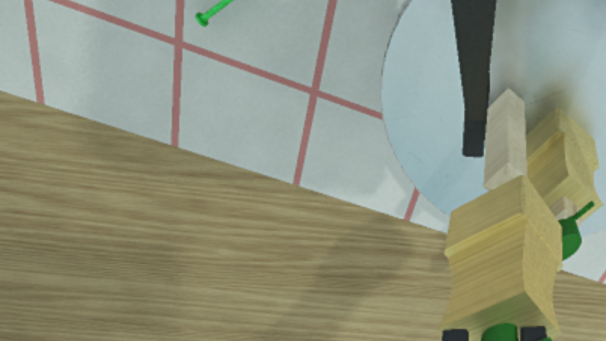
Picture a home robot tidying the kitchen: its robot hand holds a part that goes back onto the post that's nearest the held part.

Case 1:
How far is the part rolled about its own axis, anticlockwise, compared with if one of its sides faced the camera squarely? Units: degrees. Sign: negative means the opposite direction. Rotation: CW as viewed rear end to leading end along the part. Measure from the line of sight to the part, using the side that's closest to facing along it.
35

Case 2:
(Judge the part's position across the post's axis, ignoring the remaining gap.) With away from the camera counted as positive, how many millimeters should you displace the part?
1.6 mm

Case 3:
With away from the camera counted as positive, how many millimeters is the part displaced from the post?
-1.6 mm

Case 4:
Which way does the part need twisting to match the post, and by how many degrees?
Counterclockwise, 15°

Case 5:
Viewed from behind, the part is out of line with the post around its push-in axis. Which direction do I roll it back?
Counterclockwise

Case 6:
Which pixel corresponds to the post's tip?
[505, 186]

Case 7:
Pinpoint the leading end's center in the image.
[506, 220]

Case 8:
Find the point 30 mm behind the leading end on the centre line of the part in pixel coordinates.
[501, 302]

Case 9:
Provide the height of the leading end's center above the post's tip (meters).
0.0178 m

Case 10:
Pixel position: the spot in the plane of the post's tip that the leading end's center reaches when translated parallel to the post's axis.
[506, 181]
